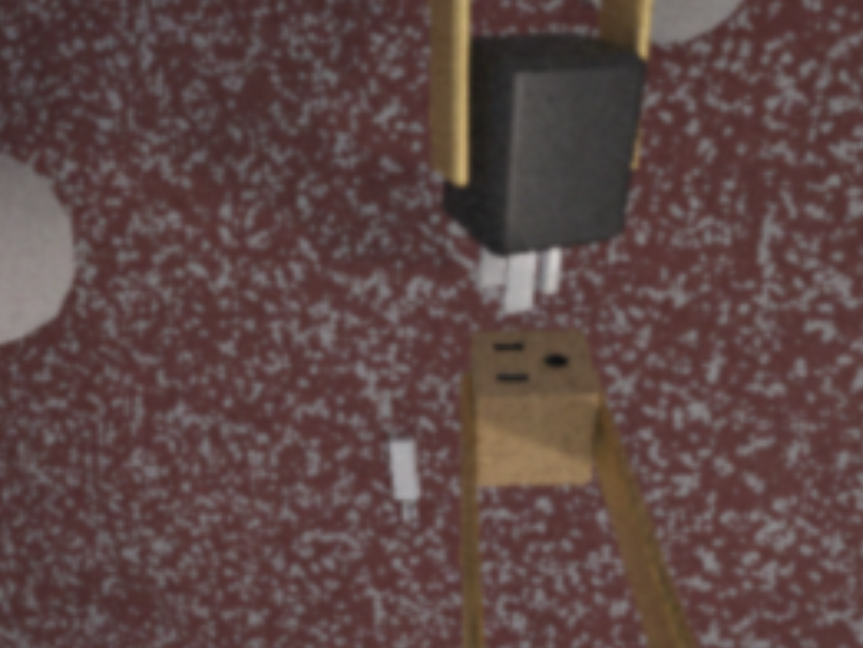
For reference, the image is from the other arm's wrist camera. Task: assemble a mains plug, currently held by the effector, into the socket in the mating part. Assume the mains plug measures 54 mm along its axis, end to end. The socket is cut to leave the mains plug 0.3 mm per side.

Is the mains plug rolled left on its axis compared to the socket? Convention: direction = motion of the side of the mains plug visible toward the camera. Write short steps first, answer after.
Across its tip, its midline runs from (491, 300) to (556, 288)
Matched to the socket, that would run from (487, 293) to (560, 295)
So it's rolled about 22° right
Answer: no

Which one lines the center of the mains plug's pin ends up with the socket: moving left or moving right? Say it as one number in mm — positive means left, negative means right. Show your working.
Tip at (524, 294), socket at (531, 361)
Gap along the axis ≈ 20.6 mm
Pushed straight in, it lands at (522, 368)
Its miss has a component of 9.4 px left
Scale that way ≈ 4.19 px/mm
Offset = 9.4 / 4.19 = 2.2 mm
Answer: -2.2

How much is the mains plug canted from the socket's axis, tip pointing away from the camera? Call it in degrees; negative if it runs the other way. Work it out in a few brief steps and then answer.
If it were straight, the mains plug would be seen about 59° from end-on
It's seen about 63° from end-on
Its rear end leans 63 - 59 = 4° farther from the camera, so its tip points closer to the camera
Answer: -4

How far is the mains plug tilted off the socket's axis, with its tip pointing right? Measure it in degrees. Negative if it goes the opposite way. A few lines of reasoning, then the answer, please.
Tip at (524, 294)
50 mm back along its center line: (543, 65)
If it were straight, that would be at (530, 68)
The difference has a component of 12.5 px right
At about 5.26 px/mm, that's 12.5 / 5.26 = 2.4 mm
Its rear end leans asin(2.4 / 50) = 3° that way, so its tip points left
Answer: -3
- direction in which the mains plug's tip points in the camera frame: [-0.03, 0.88, 0.47]
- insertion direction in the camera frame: [0.03, 0.85, 0.52]
